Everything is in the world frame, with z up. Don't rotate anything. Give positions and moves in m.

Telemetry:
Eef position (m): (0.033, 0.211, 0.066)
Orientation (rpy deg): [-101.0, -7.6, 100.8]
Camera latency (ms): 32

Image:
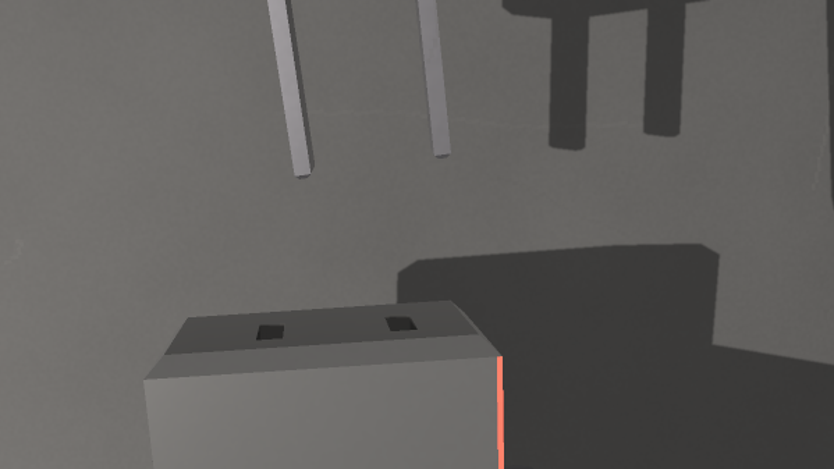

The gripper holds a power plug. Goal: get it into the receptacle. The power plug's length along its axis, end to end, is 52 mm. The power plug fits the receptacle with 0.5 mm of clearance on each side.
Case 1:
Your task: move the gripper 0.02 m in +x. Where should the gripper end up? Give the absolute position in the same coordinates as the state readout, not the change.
(0.053, 0.211, 0.066)
